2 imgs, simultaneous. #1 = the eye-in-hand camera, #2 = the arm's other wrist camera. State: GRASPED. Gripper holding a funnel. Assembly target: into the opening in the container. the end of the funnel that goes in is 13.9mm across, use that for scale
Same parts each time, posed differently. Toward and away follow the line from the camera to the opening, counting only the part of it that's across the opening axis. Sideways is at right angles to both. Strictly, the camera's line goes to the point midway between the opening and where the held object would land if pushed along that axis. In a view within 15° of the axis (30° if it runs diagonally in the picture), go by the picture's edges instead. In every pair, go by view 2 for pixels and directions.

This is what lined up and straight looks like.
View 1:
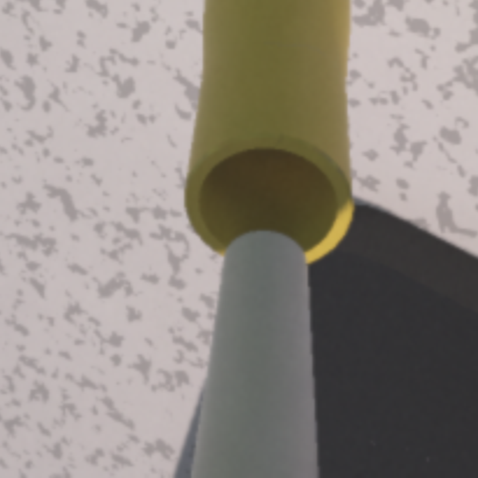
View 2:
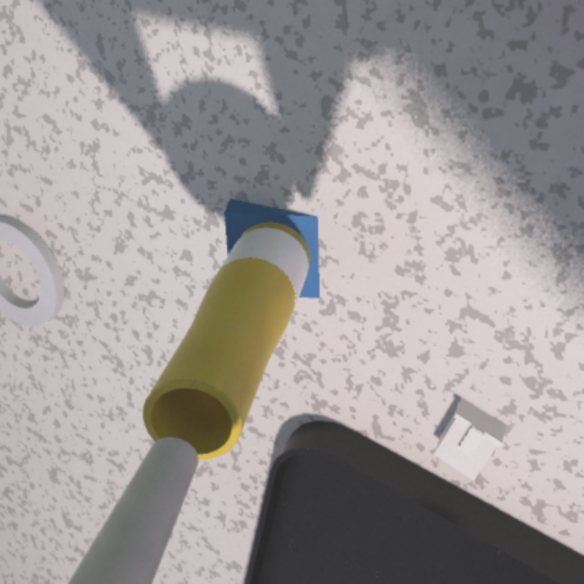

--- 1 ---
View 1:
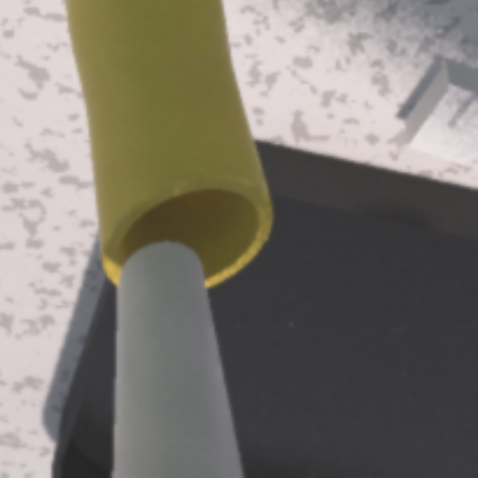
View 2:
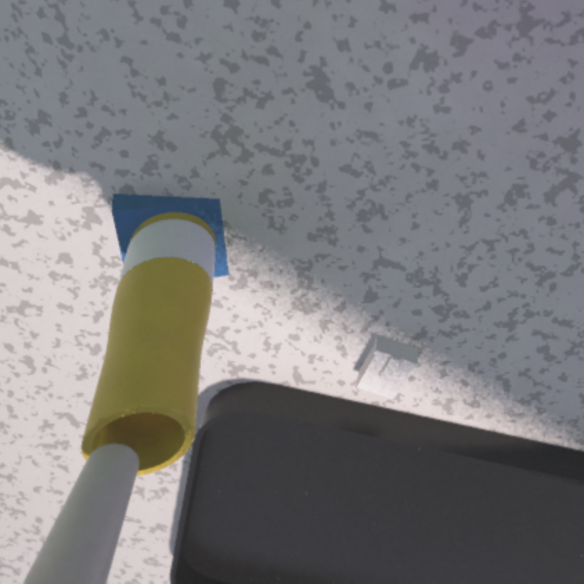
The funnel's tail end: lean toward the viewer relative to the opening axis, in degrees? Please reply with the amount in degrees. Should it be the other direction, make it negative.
12

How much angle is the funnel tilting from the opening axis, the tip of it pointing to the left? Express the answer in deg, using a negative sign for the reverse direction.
-8
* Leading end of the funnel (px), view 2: [112, 465]
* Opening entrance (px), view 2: [139, 442]
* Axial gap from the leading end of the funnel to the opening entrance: 4.2 mm

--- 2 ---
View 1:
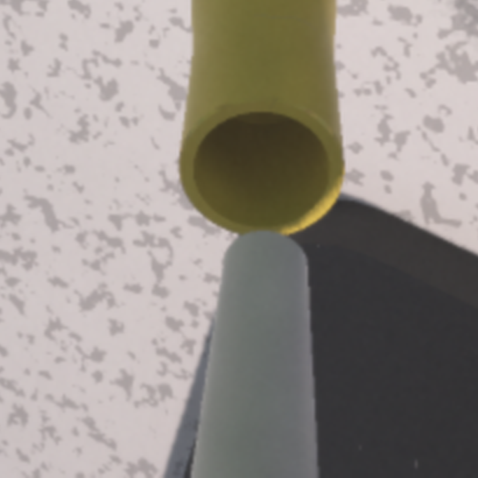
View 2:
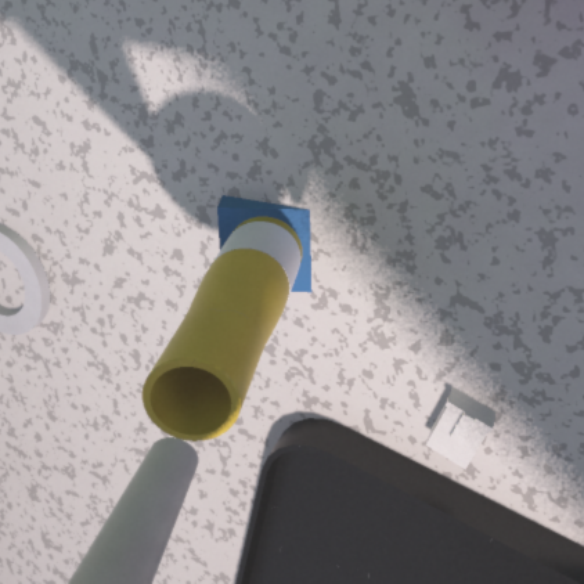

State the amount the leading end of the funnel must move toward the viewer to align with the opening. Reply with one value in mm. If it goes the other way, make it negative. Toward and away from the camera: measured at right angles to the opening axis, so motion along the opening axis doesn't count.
2.9

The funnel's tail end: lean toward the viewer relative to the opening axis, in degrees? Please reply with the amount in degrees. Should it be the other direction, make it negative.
-3

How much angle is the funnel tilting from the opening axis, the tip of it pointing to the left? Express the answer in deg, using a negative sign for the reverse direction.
-1
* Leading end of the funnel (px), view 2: [174, 457]
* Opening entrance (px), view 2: [190, 401]
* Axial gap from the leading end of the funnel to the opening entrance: 11.9 mm

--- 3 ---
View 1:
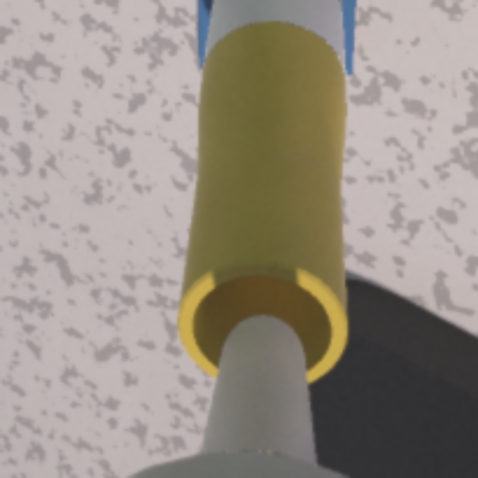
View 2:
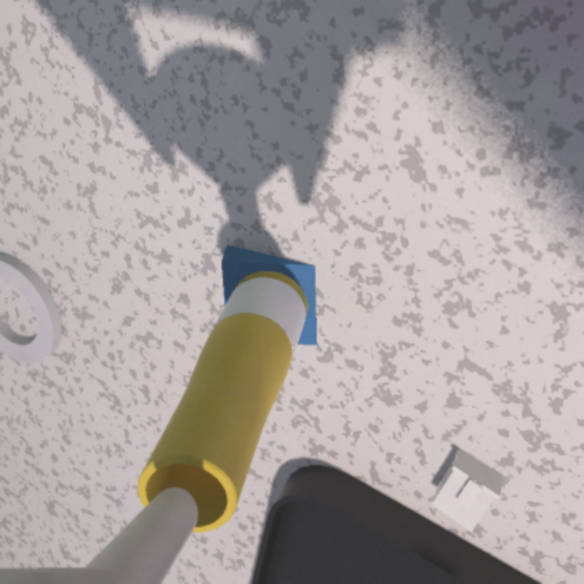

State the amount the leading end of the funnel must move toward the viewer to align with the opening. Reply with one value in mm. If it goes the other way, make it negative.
-3.6

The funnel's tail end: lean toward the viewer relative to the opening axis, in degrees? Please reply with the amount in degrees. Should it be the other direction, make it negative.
25

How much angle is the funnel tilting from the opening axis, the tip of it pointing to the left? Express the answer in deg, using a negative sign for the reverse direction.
-10
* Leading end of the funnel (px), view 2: [172, 515]
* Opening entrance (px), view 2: [186, 496]
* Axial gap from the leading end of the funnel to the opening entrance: 7.2 mm

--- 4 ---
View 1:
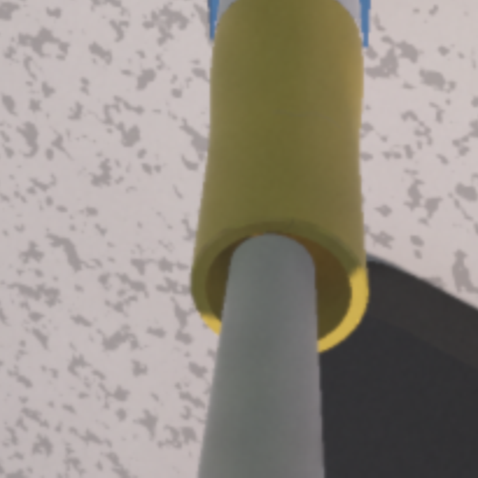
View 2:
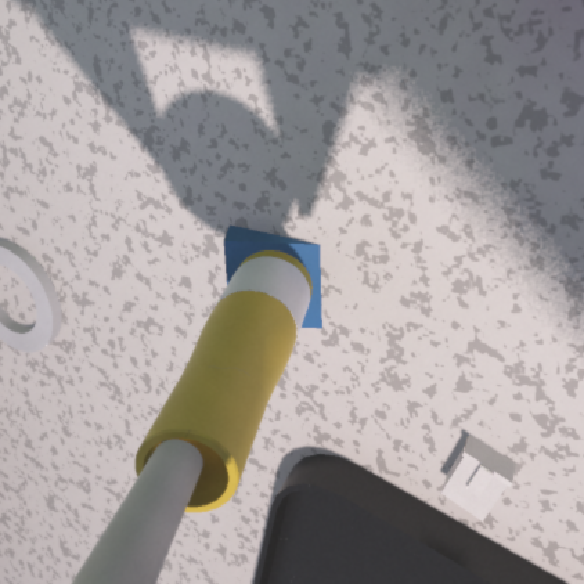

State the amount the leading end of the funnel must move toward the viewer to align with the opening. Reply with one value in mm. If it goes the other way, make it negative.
-4.0

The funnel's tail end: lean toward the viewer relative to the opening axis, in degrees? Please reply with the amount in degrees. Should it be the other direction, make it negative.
0

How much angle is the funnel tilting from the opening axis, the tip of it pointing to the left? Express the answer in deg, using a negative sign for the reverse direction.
-1
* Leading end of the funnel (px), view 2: [178, 459]
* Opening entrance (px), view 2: [185, 473]
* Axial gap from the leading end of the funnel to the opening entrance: 0.9 mm
